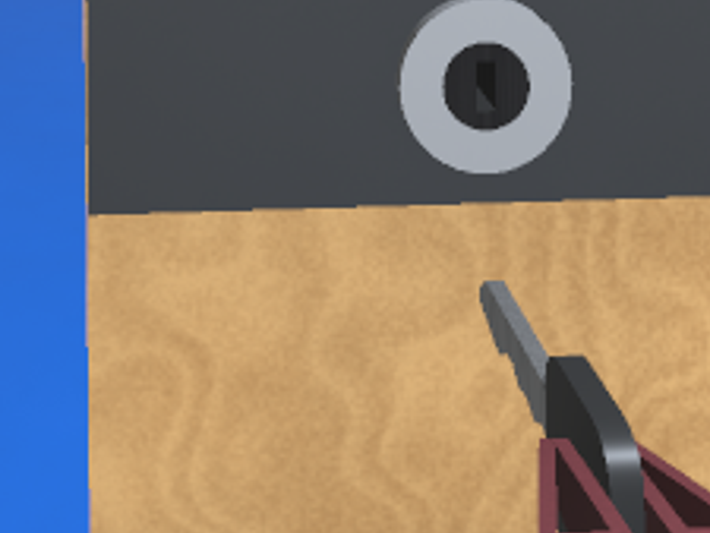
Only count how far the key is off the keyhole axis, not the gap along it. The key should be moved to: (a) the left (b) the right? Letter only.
b
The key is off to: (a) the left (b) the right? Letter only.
a
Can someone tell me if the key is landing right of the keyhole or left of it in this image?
It's landing left of it.
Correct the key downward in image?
No
